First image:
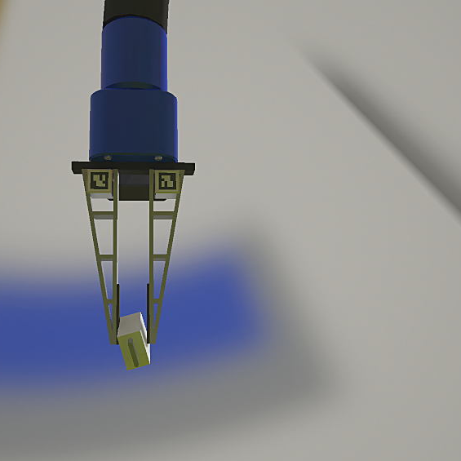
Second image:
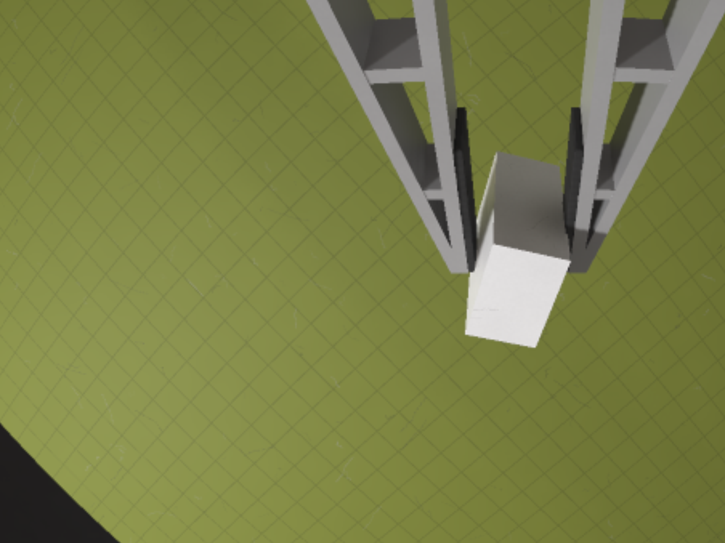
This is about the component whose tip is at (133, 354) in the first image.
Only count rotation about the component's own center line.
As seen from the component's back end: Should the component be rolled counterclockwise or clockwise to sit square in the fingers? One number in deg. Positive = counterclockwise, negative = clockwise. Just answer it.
15

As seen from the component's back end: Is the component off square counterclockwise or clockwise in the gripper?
Clockwise

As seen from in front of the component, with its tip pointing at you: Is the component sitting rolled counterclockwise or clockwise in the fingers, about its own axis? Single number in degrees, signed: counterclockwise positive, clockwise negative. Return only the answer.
15
